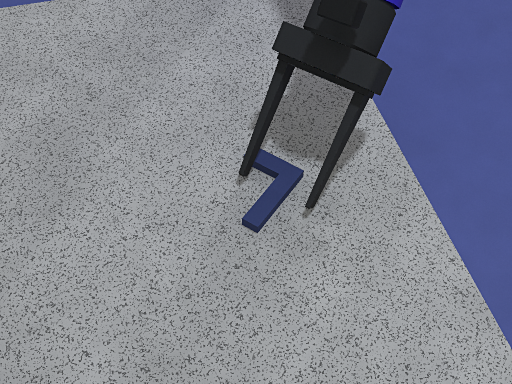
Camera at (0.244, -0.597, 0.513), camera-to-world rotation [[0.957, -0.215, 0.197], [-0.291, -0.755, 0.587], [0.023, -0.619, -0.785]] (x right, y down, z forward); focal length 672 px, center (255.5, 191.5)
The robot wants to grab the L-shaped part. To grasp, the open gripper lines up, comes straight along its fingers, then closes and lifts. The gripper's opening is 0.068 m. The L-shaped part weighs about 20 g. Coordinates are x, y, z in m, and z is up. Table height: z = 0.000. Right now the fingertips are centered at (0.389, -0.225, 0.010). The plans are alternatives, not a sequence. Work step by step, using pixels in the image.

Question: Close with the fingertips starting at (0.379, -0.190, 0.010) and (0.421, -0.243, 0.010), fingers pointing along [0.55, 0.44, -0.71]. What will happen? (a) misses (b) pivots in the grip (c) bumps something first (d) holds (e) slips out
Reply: Open fingertips: (254, 166) and (313, 198)
Their height above the table: 0.010 m
Way in: clear.
The fingers overlap it by 0.008 m from their tips.
Width at the pads: 0.017 m
Once gripped, the pads press on it head-on.
Weight: about 20 g
Center of mass: (270, 184)
The pads can hold that.
Answer: d

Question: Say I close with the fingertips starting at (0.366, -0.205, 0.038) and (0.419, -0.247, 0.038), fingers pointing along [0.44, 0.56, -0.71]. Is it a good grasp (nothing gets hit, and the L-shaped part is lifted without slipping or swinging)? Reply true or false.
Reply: Open fingertips: (246, 162) and (315, 183)
Their height above the table: 0.038 m
Way in: clear.
Between the pads: nothing. They close 0.032 m to the side of it.
Answer: false

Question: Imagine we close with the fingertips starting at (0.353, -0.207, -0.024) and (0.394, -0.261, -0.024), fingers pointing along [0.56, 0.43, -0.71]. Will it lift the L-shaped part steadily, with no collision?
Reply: Open fingertips: (233, 206) and (290, 239)
Their height above the table: -0.024 m
Way in: a finger hits the table at (213, 212).
Answer: No
